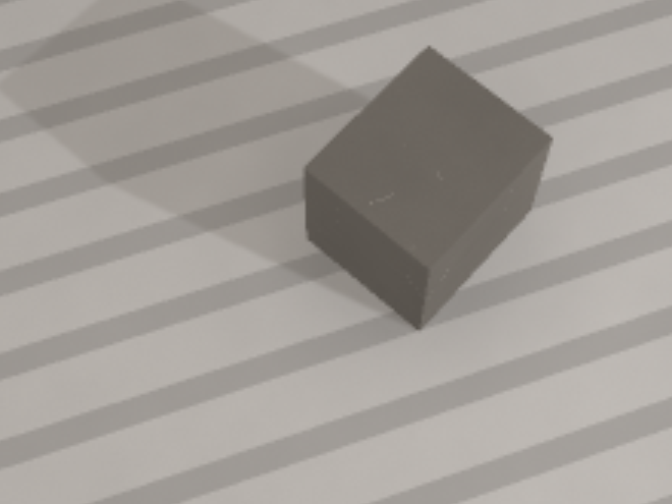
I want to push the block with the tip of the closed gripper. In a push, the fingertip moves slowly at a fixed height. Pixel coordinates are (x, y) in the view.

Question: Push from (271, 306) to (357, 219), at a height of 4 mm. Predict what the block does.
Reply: It slides, and turns clockwise by about 15° (seen from above).
